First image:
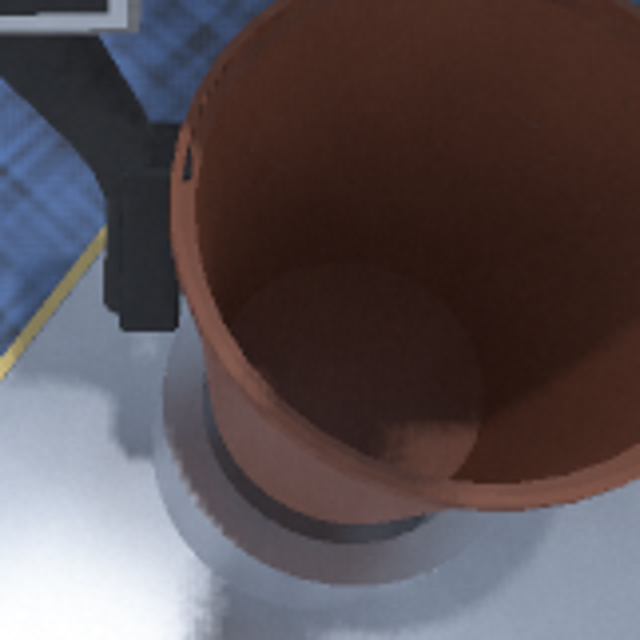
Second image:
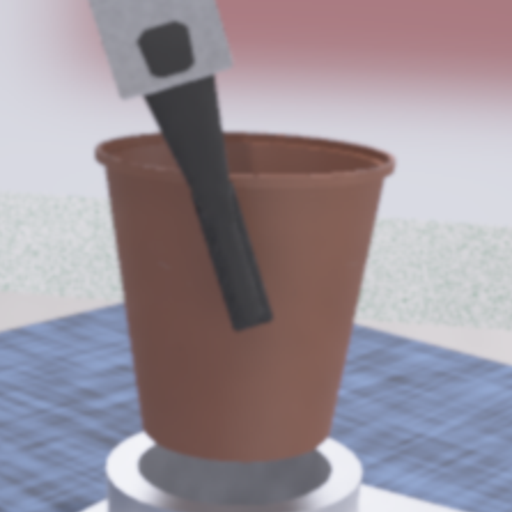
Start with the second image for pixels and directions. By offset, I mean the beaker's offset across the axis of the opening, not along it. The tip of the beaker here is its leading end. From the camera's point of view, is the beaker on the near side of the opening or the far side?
The near side.
